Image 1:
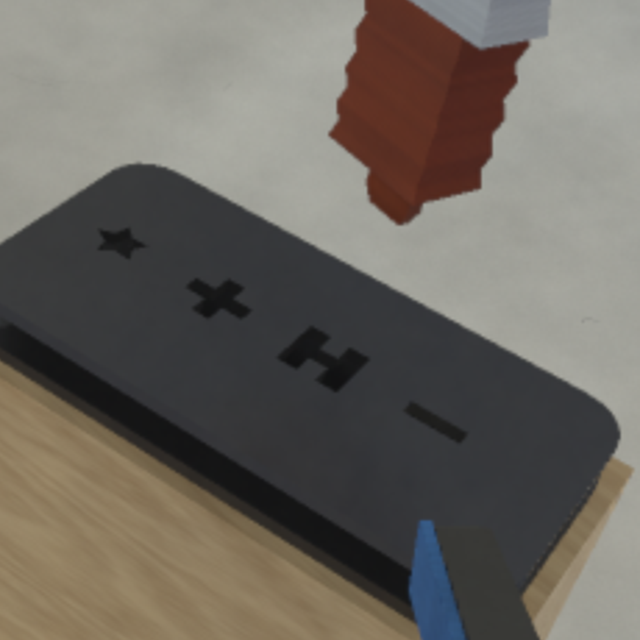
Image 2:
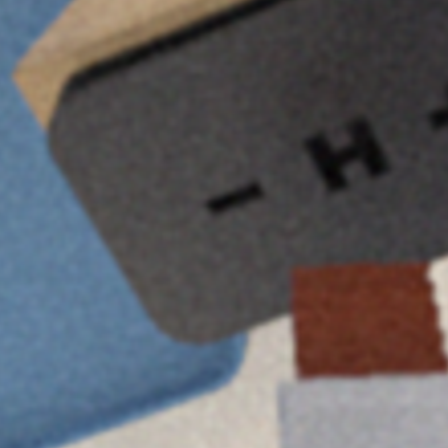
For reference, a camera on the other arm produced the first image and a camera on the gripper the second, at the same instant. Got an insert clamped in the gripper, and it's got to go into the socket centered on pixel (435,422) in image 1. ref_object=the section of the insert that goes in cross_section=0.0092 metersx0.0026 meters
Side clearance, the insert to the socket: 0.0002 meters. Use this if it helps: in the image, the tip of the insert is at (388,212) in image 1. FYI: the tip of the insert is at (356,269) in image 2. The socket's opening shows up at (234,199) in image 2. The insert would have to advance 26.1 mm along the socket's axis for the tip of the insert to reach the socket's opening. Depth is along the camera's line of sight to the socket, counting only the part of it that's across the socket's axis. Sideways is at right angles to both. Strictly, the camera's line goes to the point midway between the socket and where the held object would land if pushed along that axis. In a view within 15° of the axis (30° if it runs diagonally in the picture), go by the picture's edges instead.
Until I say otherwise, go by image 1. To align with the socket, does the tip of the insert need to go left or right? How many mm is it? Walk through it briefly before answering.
Tip at (388,212), socket at (435,422)
Gap along the axis ≈ 26.1 mm
Pushed straight in, it lands at (343,348)
Its miss has a component of 111.8 px left
Scale that way ≈ 6.78 px/mm
Offset = 111.8 / 6.78 = 16.5 mm
Answer: Right, 16.5 mm
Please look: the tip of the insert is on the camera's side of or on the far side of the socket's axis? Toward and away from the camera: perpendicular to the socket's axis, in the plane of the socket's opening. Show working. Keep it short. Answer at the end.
Image 1: tip at (388,212), socket at (435,422)
Image 2: tip at (356,269), socket at (234,199)
Let g be the gap along the axis, d the offset away from image 1's camera, and s the offset to the right in image 1
s ≈ -16.5 mm
In image 1 it looks 25.3 mm out along the axis: 0.77 g + 0.64 d + 0.03 s = 25.3
In image 2 it looks 18.0 mm across the axis (right is positive): 0.71 d - 0.71 s = 18.0
Solving: g = 26.1 mm, d = 8.9 mm
Answer: Far side
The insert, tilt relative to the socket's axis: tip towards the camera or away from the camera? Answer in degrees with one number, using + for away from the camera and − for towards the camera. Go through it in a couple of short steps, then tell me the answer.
Tip at (388,212)
30 mm back along its center line: (444,21)
If it were straight, that would be at (450,26)
The difference has a component of 3.6 px away from the camera
At about 3.49 px/mm, that's 3.6 / 3.49 = 1.0 mm
Its rear end leans asin(1.0 / 30) = 2° that way, so its tip points towards the camera
Answer: -2
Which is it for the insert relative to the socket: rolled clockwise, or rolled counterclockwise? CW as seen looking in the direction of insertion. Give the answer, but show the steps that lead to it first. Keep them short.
Across its tip, its midline runs from (374,199) to (403,224)
Matched to the socket, that would run from (368,202) to (408,221)
So it's rolled about 23° clockwise
Answer: Clockwise
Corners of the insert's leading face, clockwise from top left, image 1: (369,201), (379,198), (408,223), (397,226)
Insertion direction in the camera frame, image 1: [-0.15, 0.76, 0.63]
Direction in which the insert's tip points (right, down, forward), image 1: [-0.13, 0.79, 0.60]
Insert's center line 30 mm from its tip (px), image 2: (373,399)
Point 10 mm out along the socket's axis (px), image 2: (231,231)
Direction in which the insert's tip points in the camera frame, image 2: [-0.05, -0.55, 0.83]
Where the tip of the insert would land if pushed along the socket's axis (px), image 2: (351,180)
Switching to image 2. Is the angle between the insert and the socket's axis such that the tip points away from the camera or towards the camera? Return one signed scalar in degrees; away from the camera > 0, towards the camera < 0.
0
